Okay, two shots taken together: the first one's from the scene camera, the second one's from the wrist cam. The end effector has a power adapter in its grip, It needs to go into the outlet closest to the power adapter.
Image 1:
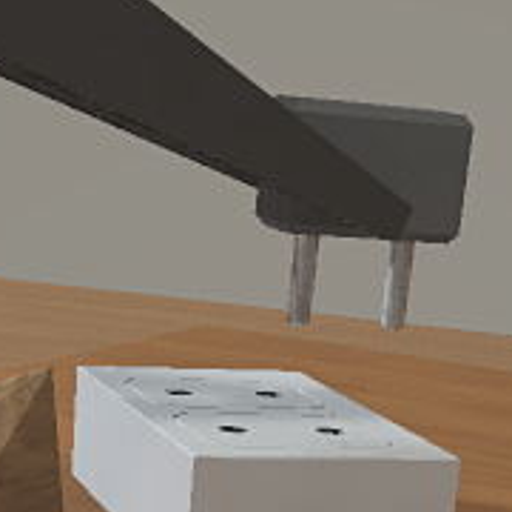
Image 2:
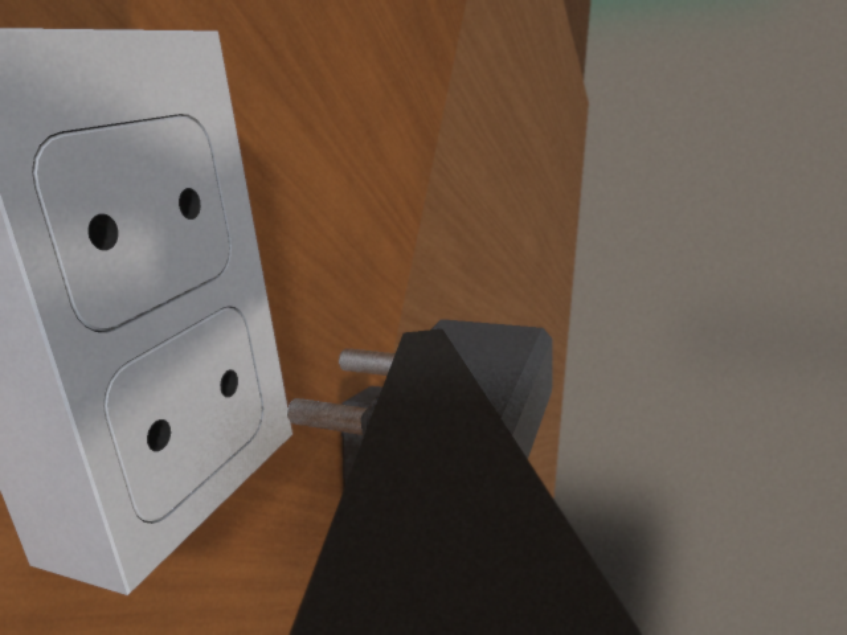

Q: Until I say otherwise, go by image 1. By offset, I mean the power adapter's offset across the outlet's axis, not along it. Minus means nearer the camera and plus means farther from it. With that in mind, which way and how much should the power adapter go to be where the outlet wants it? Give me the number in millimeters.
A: -5.4 mm
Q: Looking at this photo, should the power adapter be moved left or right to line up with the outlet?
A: It should be moved left.
